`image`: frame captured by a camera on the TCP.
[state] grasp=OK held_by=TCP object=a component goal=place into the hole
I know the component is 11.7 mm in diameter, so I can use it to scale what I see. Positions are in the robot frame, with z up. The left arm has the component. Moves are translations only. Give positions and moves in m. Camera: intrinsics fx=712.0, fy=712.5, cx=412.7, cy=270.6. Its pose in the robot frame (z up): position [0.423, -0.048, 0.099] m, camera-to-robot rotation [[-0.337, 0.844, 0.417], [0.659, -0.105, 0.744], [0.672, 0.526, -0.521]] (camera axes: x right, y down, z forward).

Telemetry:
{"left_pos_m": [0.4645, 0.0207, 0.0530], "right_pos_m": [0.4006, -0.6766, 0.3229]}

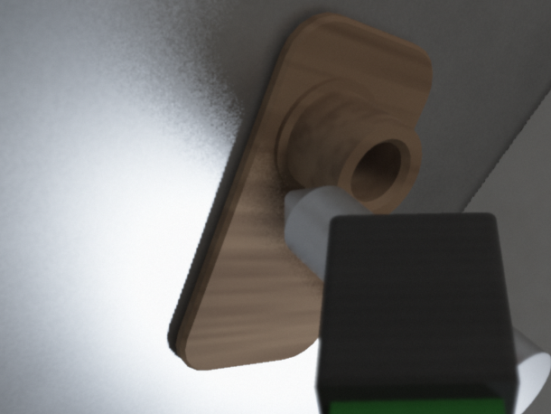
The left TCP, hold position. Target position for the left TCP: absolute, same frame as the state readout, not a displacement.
[0.4645, 0.0207, 0.0530]
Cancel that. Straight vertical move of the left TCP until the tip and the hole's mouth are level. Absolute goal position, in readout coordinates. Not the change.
[0.4645, 0.0207, 0.0466]
